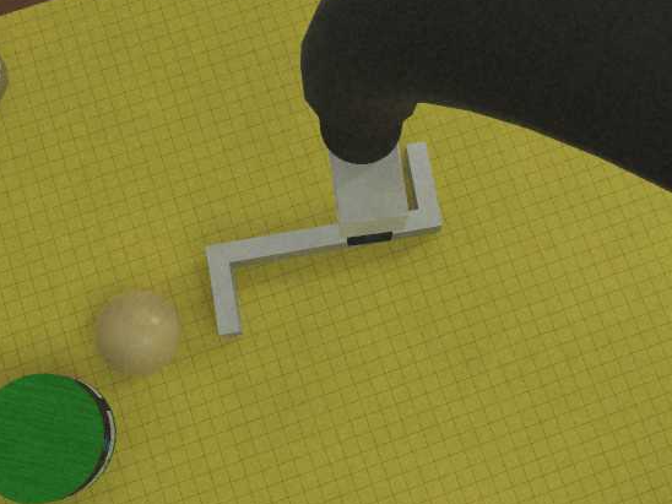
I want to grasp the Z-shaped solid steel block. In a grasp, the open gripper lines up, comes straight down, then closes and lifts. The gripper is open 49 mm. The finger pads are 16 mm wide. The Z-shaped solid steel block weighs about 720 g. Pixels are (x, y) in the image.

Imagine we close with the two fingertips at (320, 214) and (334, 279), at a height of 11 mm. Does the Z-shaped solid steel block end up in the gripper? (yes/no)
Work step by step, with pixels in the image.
Way in: clear.
The fingers overlap it by 13 mm from their tips.
Width at the pads: 14 mm
Once gripped, the pads press on it head-on.
Weight: about 720 g
Center of mass: (325, 239), 1 mm horizontally from the middle of where it's gripped
The pads can hold that.
Answer: yes
